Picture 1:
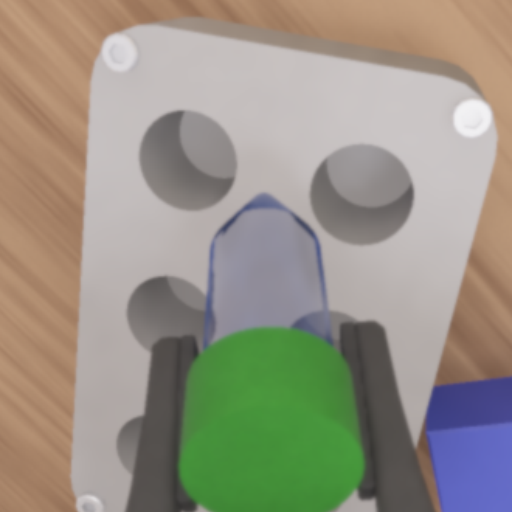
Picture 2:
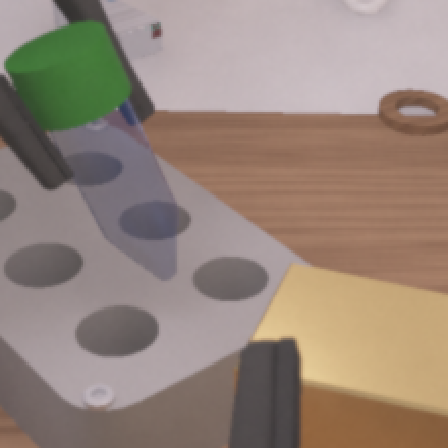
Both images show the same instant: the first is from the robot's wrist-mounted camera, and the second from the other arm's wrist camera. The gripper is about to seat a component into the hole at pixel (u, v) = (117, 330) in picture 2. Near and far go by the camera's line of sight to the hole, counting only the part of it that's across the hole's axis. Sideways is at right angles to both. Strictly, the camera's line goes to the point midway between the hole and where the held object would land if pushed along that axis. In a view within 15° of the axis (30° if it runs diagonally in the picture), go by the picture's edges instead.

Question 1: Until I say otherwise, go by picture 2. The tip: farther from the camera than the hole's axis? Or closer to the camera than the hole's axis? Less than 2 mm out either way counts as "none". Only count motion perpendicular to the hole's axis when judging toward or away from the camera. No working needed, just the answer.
farther
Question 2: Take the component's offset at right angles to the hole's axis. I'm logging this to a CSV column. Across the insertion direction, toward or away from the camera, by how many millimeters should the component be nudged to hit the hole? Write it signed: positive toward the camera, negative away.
10.7
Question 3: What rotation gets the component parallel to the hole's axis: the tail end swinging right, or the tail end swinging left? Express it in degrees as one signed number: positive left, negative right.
-19.0
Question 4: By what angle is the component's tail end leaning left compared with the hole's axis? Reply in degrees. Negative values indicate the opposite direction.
19.0
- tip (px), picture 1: [263, 203]
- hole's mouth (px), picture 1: [361, 196]
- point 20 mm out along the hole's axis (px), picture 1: [350, 229]
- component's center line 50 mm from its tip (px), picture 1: [270, 413]
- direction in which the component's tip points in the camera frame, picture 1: [-0.02, -0.63, 0.78]
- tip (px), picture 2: [168, 274]
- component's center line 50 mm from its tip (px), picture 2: [74, 86]
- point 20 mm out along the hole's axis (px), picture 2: [110, 260]
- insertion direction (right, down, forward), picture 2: [-0.09, 0.78, 0.62]
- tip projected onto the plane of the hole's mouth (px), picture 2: [169, 297]
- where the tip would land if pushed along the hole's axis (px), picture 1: [271, 193]
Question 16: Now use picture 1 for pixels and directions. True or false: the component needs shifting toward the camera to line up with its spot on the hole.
True
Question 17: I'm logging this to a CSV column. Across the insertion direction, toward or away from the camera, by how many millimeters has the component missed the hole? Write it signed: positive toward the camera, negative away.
-7.3
